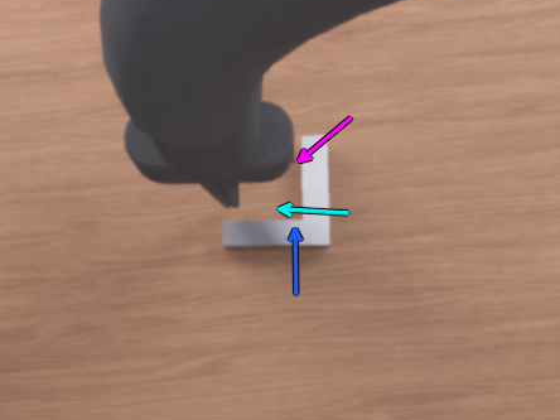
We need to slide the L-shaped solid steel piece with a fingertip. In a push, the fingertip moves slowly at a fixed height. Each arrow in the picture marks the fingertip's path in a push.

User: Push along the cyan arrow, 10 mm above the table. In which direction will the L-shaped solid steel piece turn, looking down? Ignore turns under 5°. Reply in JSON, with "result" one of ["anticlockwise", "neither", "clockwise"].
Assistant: {"result": "neither"}
